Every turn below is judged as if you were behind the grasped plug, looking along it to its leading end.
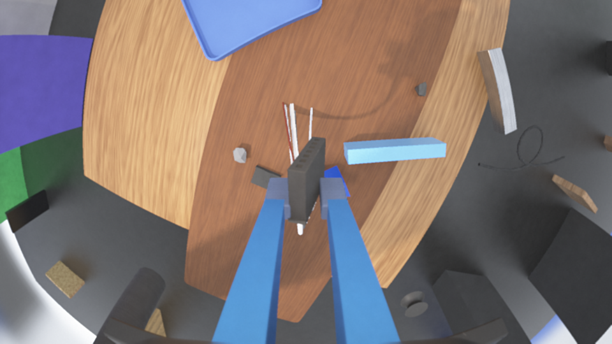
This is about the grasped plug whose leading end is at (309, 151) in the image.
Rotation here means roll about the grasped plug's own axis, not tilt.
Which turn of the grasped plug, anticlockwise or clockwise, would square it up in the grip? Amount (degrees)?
17 degrees clockwise
